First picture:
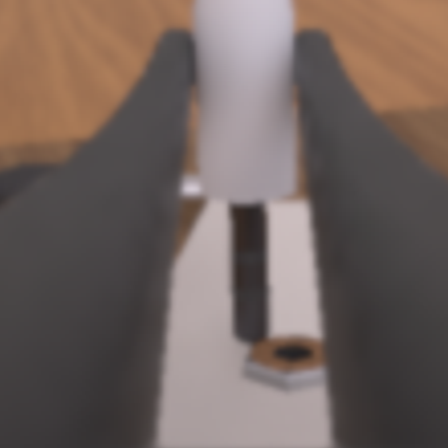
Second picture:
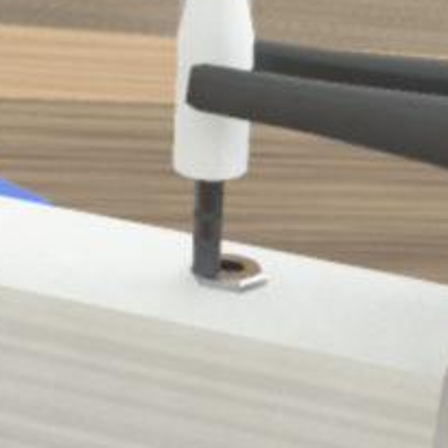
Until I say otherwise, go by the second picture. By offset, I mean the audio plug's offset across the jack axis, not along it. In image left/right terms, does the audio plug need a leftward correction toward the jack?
No

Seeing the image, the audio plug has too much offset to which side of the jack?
The left

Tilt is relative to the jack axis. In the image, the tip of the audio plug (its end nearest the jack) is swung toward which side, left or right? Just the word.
right

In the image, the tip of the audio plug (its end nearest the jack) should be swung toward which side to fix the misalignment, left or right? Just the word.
left

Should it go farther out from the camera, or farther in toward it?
Farther out from the camera, 3.5 mm.

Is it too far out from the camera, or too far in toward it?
Too far in toward the camera, 3.5 mm.

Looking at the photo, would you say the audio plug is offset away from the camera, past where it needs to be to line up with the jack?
No
